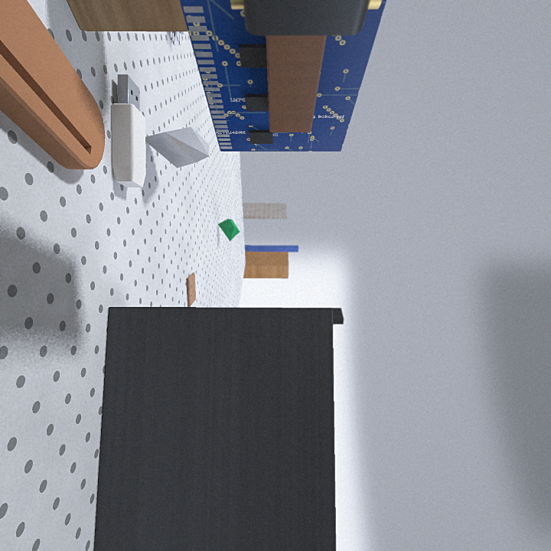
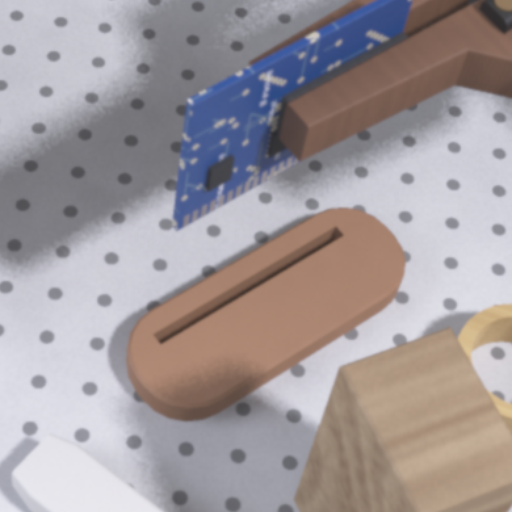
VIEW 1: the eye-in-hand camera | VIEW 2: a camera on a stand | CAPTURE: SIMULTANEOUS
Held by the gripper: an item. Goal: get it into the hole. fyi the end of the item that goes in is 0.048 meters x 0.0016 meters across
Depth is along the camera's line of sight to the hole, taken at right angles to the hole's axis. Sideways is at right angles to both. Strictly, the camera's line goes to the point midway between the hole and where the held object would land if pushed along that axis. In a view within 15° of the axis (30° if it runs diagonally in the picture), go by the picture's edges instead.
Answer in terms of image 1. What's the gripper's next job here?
It's lined up and straight, so slide it straight in.
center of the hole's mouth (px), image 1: (40, 93)
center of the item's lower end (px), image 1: (205, 92)
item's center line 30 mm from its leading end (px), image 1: (324, 92)
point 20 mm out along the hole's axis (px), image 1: (120, 93)
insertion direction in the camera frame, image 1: [-1.00, 0.00, 0.00]
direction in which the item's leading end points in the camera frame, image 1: [-1.00, 0.00, 0.00]
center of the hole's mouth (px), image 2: (251, 283)
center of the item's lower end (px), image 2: (276, 171)
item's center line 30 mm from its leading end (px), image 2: (298, 72)
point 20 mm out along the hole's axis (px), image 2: (261, 233)
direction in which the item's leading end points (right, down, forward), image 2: [-0.09, 0.50, 0.86]
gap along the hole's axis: 41.5 mm
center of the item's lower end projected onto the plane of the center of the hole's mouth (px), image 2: (253, 282)
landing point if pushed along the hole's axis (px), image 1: (39, 91)
